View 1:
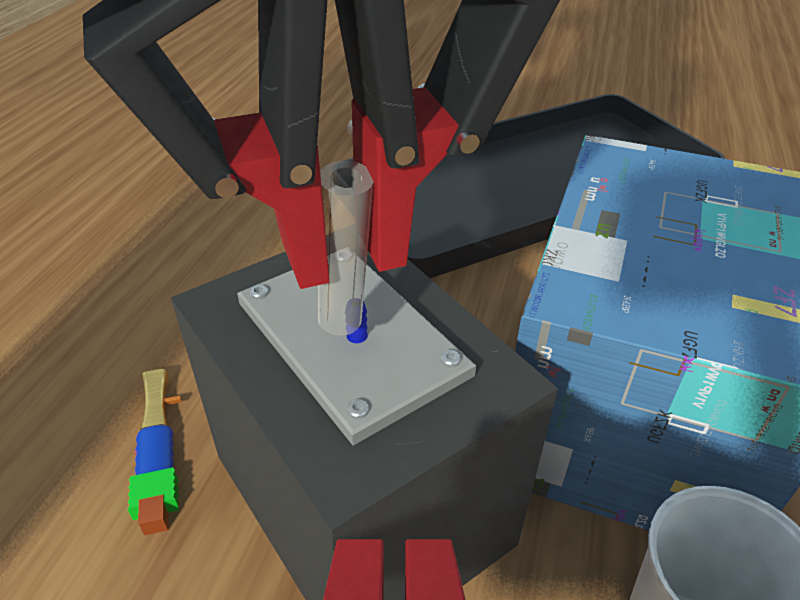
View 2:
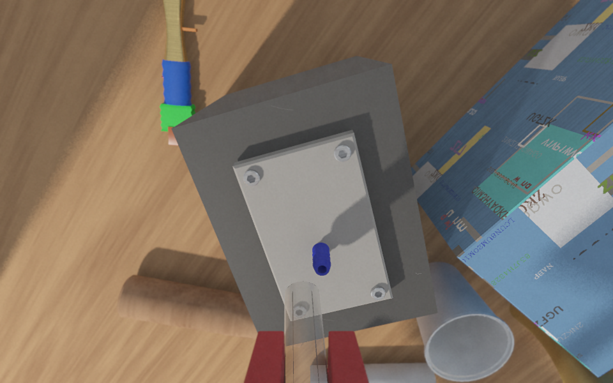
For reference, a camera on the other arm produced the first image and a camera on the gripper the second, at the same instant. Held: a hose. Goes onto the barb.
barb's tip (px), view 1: (355, 303)
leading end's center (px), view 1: (339, 319)
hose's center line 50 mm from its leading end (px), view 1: (346, 181)
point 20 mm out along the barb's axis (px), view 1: (352, 250)
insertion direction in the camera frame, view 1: [0.00, 0.74, 0.67]
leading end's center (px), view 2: (302, 293)
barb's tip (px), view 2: (322, 269)
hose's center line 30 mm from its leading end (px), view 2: (305, 371)
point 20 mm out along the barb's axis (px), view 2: (324, 306)
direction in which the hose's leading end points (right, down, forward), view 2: [-0.04, -0.51, 0.86]
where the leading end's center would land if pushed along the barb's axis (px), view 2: (302, 288)
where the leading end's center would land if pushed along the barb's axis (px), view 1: (340, 327)
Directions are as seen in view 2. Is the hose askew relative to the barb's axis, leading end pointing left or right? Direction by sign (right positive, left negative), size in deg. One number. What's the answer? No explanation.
-2
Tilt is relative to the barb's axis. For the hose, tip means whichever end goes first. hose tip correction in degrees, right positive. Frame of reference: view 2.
2
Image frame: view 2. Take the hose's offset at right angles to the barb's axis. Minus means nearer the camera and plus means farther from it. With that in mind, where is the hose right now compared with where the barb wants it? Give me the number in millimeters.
+7.8 mm
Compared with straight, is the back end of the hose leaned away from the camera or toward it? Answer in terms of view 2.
Away from the camera
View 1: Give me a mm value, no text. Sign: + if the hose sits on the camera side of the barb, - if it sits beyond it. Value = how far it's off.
9.5
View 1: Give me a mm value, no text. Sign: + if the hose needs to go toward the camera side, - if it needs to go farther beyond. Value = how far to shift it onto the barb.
-9.5
